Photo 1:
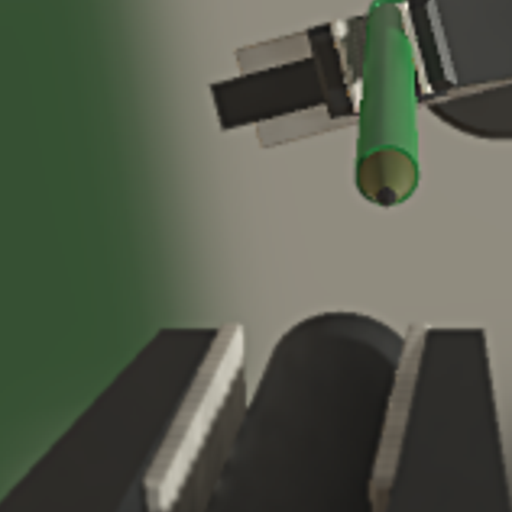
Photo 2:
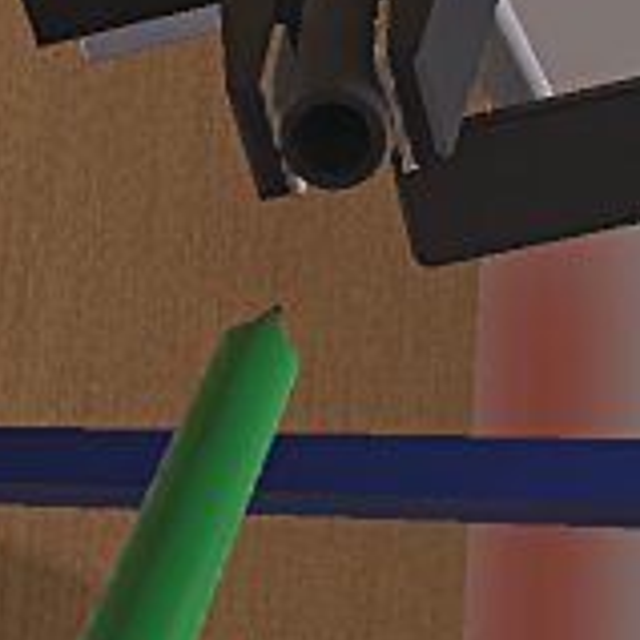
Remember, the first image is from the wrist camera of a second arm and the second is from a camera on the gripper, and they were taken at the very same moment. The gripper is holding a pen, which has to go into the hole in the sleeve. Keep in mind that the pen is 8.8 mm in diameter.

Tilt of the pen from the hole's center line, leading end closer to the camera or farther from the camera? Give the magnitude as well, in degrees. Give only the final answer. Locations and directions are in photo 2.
1 deg closer
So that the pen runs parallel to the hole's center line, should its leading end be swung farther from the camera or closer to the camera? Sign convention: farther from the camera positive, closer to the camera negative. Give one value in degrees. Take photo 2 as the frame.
1
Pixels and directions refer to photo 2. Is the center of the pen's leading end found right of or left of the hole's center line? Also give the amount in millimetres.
3.6 mm left
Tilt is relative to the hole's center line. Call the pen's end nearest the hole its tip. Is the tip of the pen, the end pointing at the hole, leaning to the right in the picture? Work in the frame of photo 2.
Yes
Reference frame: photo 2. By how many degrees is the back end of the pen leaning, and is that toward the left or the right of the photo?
7°, toward the left.
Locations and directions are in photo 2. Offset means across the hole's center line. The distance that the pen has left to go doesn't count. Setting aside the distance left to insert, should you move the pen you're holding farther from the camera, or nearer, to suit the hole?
Farther
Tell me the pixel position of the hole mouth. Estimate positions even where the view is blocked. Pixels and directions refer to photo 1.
(343,381)
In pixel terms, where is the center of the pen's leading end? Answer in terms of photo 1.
(386,204)
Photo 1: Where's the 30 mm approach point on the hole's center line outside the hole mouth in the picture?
(383,253)
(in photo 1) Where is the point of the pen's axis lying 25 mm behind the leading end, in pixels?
(387,146)
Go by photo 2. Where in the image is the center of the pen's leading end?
(278,309)
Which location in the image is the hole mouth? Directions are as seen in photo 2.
(332,141)
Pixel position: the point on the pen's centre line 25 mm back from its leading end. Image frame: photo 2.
(228,427)
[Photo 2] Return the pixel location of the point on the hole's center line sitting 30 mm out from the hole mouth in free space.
(320,237)
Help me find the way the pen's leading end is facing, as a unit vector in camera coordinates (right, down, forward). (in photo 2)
[0.18, -0.49, 0.86]
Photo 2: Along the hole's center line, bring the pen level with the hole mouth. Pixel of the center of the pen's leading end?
(307,123)
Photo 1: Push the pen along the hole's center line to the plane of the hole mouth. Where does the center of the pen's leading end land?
(317,413)
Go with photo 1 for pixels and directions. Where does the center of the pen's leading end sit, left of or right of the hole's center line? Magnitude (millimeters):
1.4 mm left
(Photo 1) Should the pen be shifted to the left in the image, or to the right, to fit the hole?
It should be shifted to the right.
